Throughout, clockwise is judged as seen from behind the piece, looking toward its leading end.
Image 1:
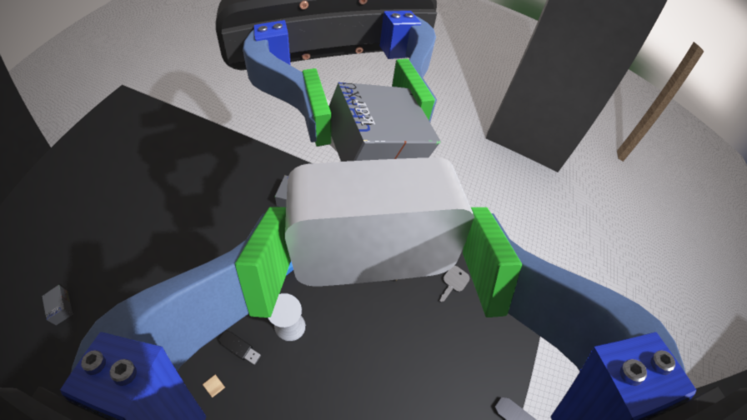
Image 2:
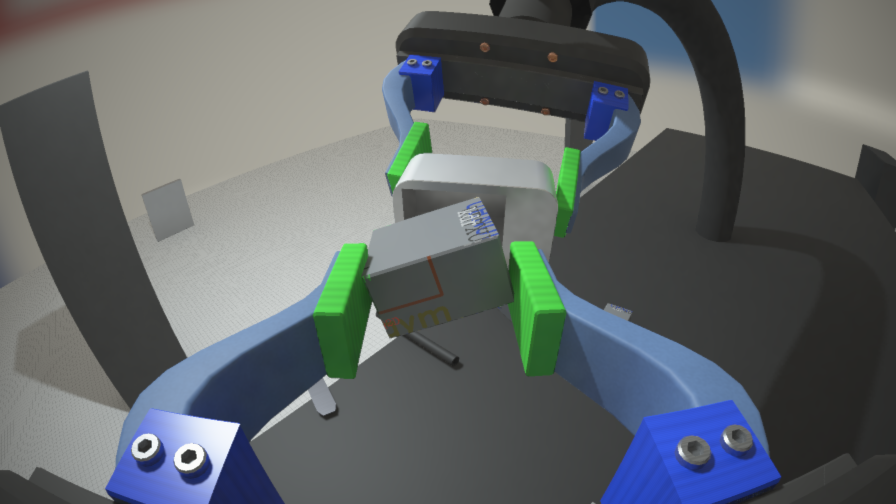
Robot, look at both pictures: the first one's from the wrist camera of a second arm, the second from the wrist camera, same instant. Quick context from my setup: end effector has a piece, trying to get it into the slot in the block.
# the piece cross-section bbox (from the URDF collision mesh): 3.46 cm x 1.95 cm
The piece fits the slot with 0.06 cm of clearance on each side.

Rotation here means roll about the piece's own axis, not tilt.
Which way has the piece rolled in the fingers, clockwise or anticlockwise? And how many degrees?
17 deg anticlockwise
